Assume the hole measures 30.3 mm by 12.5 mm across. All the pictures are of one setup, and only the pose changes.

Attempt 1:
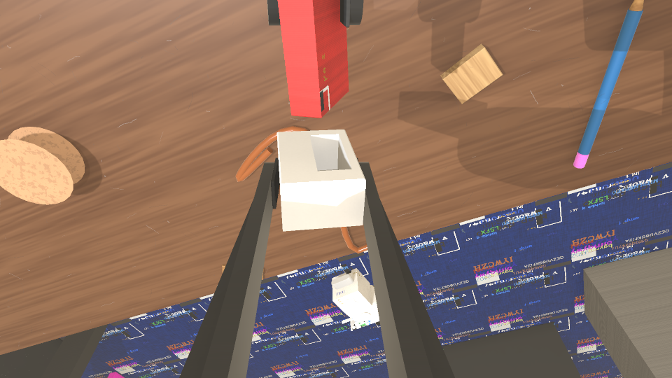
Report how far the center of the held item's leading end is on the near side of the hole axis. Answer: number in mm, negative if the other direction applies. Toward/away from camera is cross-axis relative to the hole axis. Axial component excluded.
-3.1
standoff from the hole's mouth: 18.2 mm

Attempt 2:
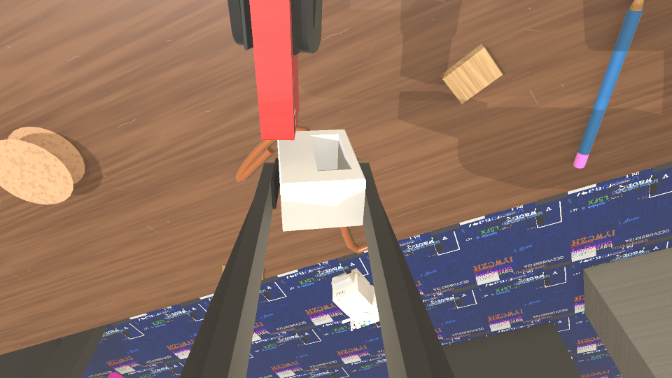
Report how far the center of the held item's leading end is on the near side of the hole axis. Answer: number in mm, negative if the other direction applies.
-2.4
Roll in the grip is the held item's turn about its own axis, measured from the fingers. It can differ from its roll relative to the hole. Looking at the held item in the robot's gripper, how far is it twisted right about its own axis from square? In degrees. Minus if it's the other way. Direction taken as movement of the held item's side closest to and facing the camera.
20.8
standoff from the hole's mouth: 10.6 mm

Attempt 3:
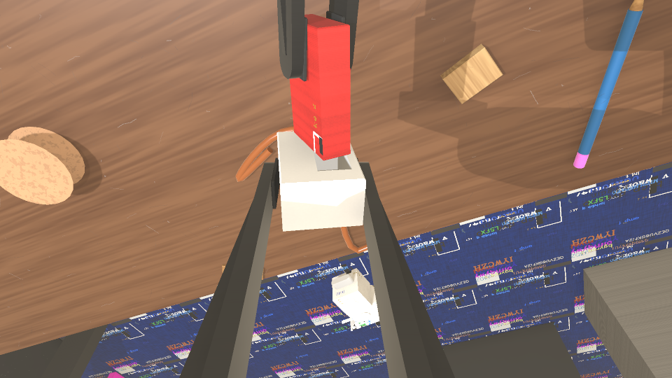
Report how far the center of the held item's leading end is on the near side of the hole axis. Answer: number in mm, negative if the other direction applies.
-5.1
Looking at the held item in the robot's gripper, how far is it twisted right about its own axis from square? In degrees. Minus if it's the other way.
-0.1
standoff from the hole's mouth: 0.8 mm
